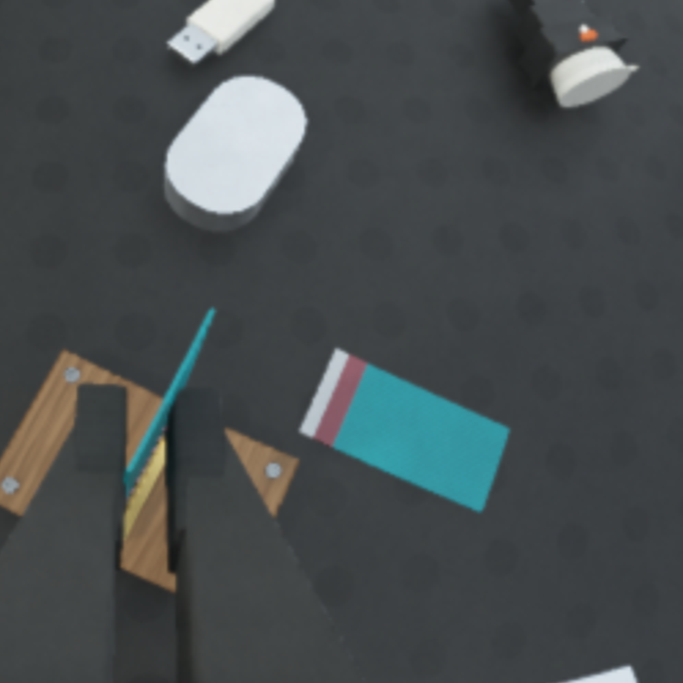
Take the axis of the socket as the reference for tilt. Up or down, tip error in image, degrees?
Down 2.8°
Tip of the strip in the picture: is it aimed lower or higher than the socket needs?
lower
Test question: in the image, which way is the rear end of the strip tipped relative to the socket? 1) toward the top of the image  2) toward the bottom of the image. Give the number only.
1
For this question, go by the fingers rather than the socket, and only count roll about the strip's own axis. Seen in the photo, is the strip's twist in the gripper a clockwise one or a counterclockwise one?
It's a clockwise twist.
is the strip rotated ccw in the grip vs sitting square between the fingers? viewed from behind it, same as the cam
no
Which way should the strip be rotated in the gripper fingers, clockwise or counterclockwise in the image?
Counterclockwise
